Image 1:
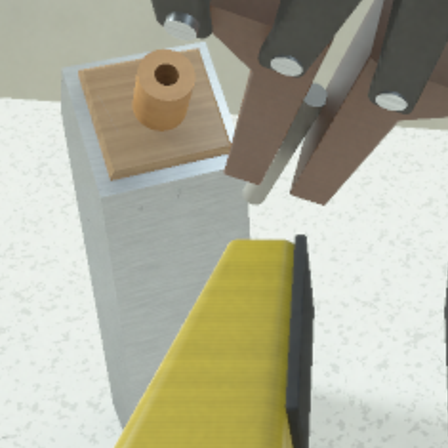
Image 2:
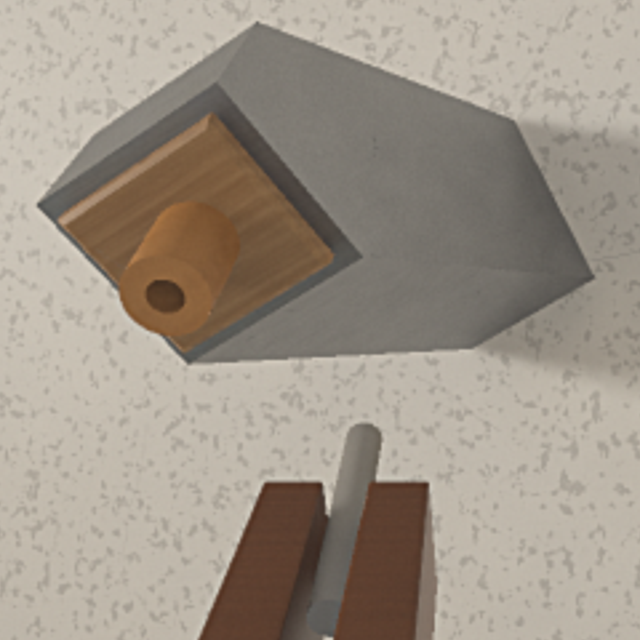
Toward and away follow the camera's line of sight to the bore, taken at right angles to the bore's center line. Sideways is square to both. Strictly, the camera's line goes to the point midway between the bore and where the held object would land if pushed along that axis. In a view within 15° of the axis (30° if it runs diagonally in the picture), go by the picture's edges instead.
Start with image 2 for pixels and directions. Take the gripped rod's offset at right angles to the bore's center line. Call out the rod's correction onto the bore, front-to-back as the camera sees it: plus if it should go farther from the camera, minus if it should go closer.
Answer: -9.3 mm

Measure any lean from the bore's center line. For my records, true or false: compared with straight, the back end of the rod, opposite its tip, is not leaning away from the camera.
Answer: True

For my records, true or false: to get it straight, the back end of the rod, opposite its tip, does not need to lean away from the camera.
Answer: False

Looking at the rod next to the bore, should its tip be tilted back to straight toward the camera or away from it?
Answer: Its tip should be tilted back toward the camera.

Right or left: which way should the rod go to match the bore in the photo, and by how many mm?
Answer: Left, 31.2 mm

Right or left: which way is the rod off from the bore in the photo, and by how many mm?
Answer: Right, 31.2 mm
